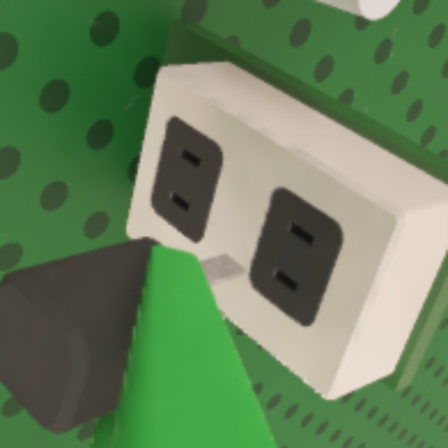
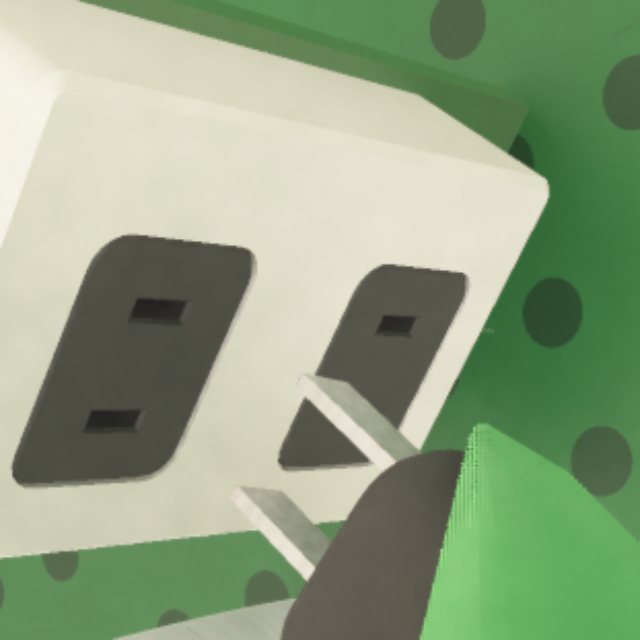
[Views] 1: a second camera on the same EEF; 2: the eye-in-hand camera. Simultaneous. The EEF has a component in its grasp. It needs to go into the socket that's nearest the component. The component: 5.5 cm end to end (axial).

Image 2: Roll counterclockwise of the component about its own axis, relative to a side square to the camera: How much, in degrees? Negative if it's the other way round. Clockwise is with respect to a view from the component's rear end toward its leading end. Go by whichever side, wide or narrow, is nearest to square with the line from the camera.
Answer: +23.2

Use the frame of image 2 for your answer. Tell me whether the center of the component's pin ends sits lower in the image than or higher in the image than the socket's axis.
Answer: higher

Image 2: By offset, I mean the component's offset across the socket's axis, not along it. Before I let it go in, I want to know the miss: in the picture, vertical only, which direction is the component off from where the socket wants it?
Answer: Up

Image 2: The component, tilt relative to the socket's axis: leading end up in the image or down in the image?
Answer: up

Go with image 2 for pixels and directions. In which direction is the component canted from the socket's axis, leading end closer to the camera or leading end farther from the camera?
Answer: farther

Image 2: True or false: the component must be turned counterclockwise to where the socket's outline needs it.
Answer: True

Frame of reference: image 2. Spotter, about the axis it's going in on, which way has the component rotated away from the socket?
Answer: Clockwise
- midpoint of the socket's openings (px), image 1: (292, 257)
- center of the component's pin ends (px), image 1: (226, 286)
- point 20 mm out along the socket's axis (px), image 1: (230, 275)
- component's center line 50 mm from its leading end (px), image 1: (48, 348)
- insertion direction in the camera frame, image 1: [0.77, -0.23, 0.60]
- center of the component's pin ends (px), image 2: (286, 437)
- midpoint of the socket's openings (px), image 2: (137, 367)
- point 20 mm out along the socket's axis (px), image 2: (268, 479)
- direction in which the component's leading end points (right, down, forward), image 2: [-0.63, -0.62, 0.46]
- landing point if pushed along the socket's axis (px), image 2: (160, 332)
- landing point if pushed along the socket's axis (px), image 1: (284, 269)

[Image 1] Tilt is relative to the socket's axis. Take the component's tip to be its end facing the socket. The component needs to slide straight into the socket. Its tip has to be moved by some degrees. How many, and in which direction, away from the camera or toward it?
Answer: 5.2 degrees, toward the camera.

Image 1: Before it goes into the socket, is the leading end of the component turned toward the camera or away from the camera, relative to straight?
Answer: away

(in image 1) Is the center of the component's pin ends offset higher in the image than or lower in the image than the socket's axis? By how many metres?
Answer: lower, 0.0021 m
